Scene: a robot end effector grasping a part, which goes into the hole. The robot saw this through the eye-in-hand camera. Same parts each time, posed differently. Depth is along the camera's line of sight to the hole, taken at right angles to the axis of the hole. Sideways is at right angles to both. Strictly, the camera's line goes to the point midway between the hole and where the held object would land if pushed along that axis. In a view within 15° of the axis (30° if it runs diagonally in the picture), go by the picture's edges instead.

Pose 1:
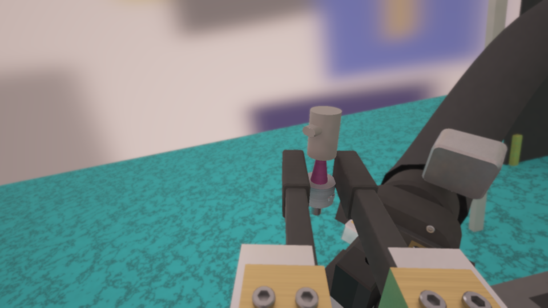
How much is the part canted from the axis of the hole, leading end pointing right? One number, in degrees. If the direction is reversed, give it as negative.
+1

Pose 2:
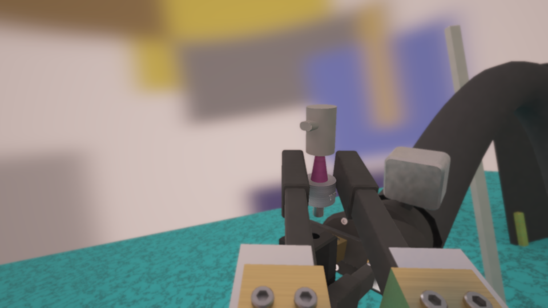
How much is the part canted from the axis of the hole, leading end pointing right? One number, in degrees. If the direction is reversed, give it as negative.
0

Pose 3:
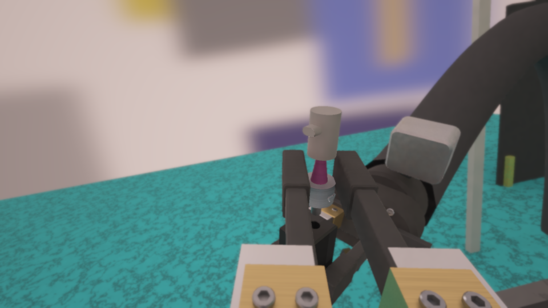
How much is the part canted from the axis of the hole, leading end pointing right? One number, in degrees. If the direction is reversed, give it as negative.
0

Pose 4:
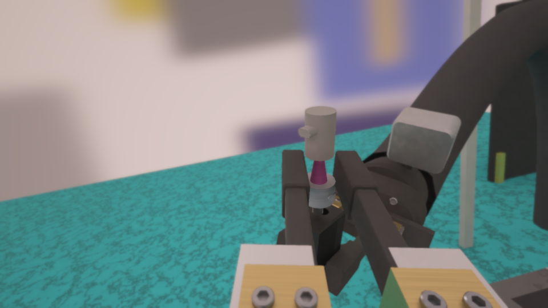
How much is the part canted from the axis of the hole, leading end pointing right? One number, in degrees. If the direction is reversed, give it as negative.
+3

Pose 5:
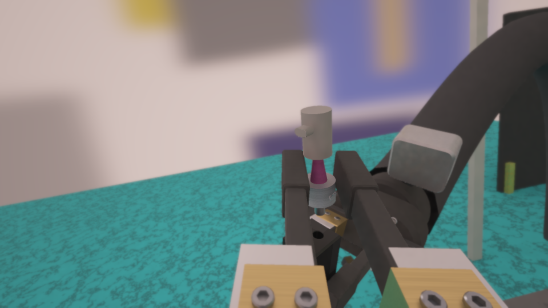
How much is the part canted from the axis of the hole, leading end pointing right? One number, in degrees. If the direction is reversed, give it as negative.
+6

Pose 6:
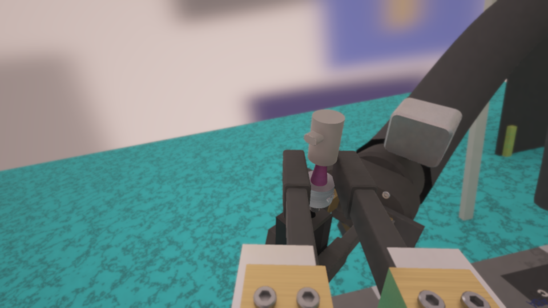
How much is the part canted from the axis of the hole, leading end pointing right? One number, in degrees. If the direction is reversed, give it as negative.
-1

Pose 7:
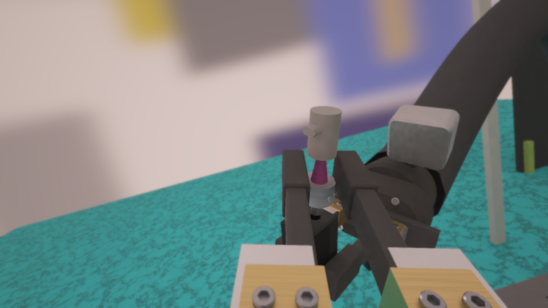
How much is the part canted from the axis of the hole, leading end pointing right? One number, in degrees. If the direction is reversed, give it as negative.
-5

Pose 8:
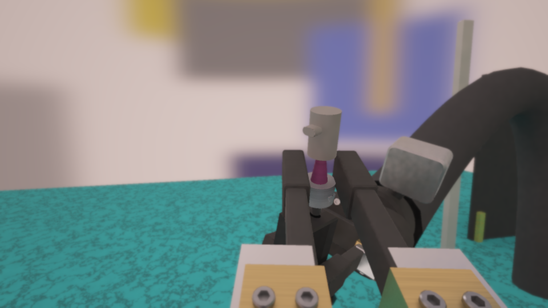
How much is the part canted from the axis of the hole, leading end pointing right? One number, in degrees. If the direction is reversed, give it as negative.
+6
